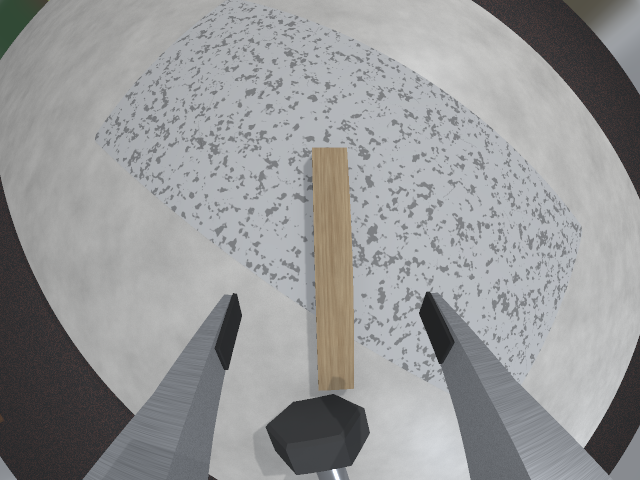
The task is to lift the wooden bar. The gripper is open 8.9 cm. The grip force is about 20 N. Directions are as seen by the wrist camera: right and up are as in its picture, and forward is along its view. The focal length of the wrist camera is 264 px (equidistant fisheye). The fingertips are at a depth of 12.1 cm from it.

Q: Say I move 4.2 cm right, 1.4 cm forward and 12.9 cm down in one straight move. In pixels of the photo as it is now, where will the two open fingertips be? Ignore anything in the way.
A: (325, 470) and (444, 453)

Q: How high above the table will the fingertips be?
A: 5.7 cm

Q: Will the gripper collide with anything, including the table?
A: Yes
